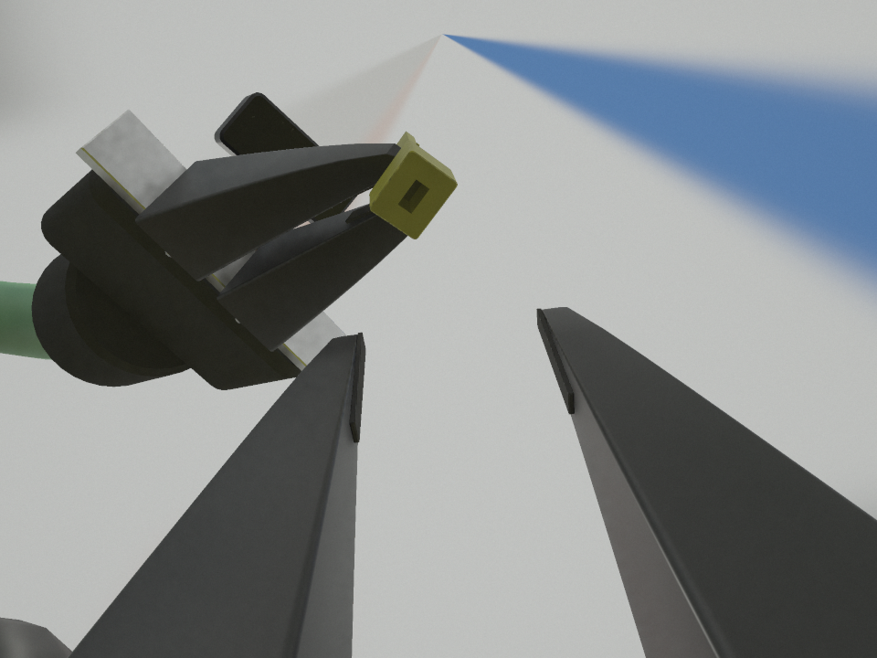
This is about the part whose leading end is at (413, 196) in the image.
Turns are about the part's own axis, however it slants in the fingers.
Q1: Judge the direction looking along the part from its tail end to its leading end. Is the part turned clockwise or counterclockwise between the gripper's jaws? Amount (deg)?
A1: clockwise, 17 deg
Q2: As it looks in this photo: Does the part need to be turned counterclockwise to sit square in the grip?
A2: no
